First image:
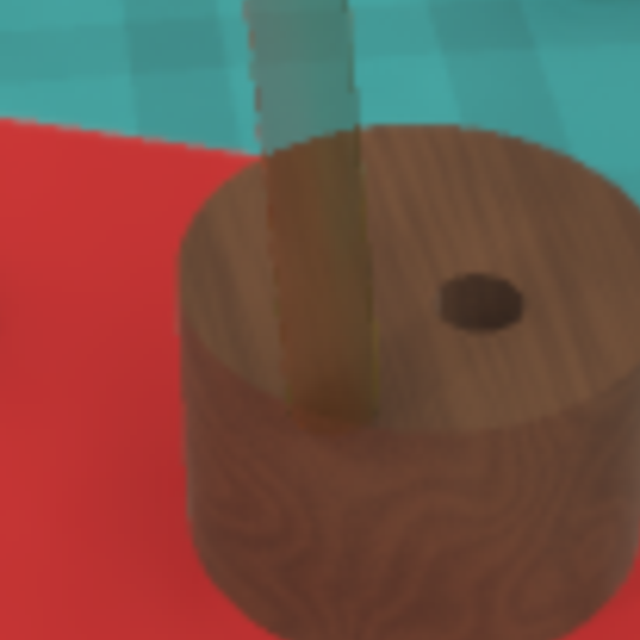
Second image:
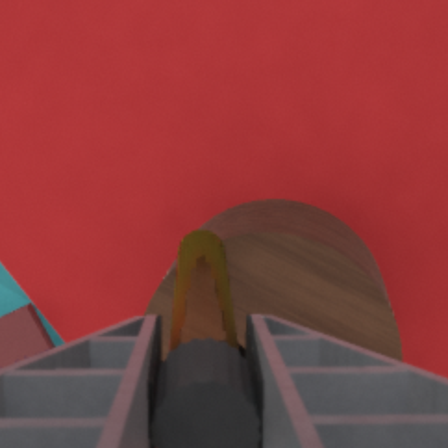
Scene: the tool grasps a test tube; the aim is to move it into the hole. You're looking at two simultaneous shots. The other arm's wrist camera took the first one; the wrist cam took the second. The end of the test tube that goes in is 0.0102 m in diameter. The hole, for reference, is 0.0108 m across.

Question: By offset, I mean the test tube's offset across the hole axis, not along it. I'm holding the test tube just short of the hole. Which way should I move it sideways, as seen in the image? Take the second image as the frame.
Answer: Right.
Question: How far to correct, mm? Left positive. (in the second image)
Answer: -13.3 mm
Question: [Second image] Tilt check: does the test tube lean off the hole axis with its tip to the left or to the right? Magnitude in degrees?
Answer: 7 deg left
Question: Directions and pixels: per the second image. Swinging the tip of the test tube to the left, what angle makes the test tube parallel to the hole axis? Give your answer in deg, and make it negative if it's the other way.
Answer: -7
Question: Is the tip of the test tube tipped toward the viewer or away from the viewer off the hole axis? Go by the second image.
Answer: away
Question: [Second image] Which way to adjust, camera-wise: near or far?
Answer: Far.
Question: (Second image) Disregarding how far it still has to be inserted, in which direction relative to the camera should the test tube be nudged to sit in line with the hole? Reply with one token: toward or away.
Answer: away
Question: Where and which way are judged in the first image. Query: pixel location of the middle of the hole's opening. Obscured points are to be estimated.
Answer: (479, 302)
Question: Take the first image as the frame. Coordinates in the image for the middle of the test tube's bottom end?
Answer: (334, 411)
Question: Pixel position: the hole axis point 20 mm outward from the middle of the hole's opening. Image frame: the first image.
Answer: (487, 163)
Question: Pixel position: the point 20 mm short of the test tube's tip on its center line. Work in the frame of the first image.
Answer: (320, 257)
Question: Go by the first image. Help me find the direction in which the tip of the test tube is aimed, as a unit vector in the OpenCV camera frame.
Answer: [0.07, 0.77, 0.63]
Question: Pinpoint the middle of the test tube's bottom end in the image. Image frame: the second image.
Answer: (201, 251)
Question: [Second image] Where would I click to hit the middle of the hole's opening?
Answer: (226, 362)
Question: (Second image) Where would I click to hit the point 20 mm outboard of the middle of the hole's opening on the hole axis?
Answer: (216, 400)
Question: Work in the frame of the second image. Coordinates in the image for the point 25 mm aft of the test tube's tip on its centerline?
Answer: (202, 284)
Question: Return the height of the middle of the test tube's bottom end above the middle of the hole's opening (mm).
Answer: 0.8
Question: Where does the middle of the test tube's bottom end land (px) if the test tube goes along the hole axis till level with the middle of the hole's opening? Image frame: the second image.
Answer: (201, 250)
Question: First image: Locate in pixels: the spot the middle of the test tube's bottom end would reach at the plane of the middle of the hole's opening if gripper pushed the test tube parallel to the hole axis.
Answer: (334, 416)
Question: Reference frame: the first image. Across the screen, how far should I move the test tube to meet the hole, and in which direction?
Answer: 15.8 mm to the right
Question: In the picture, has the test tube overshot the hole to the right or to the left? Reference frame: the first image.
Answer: It has overshot to the left.
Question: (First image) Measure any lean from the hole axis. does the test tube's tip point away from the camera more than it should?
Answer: no
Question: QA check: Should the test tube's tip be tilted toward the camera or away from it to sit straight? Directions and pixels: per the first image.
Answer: The tip should be tilted 6° away from the camera.
